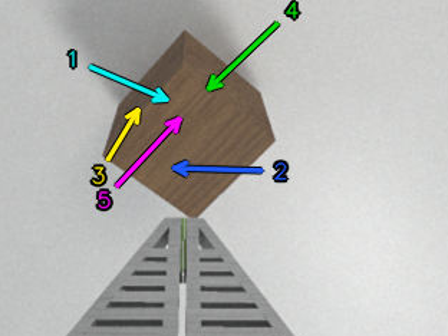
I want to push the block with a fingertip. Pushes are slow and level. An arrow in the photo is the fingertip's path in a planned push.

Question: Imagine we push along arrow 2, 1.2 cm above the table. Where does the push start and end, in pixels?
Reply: From (261, 170) to (174, 168)

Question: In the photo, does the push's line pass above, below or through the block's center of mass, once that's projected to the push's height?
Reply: Below it

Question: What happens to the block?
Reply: It slides, and turns clockwise by about 30° (seen from above).
